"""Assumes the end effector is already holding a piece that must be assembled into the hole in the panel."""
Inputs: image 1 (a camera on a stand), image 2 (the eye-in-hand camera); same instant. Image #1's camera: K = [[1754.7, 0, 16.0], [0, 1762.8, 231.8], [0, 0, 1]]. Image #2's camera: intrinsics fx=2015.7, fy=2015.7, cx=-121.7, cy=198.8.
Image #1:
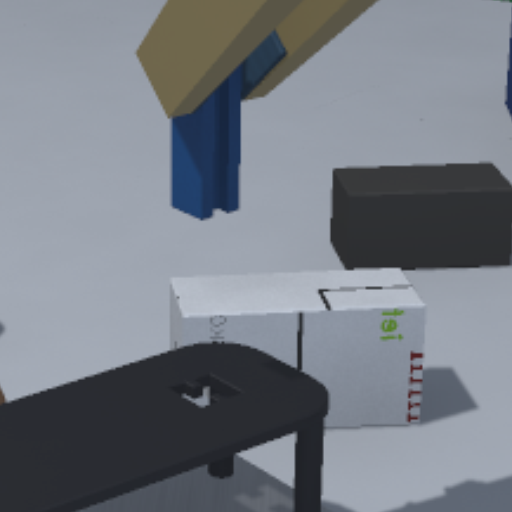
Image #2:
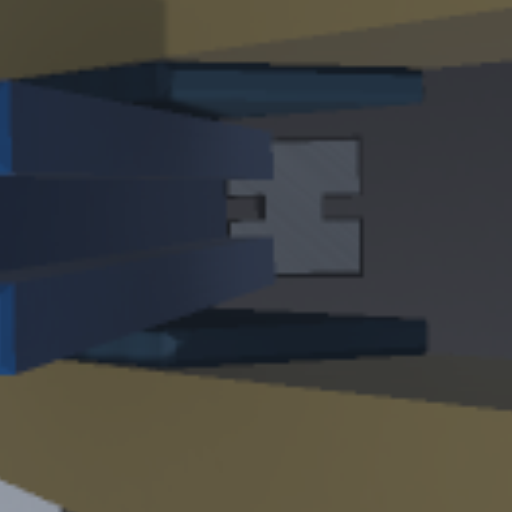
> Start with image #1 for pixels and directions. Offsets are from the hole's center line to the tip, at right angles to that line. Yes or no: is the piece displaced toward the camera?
No
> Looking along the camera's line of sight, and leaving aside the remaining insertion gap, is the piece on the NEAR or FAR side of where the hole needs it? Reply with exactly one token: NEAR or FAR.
FAR
